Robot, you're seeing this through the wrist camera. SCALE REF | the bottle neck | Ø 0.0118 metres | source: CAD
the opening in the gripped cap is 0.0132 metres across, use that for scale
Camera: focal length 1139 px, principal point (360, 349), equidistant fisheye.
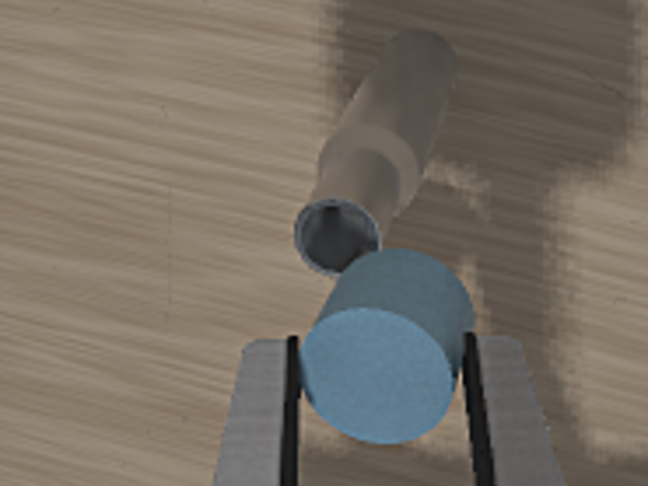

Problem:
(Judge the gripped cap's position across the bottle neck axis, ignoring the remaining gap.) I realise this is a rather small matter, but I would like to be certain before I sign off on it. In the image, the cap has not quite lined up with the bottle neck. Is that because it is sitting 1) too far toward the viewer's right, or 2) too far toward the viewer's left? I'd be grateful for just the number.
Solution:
1
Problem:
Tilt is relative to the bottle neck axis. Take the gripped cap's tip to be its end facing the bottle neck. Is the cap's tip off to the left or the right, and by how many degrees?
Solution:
The right, 3.1°
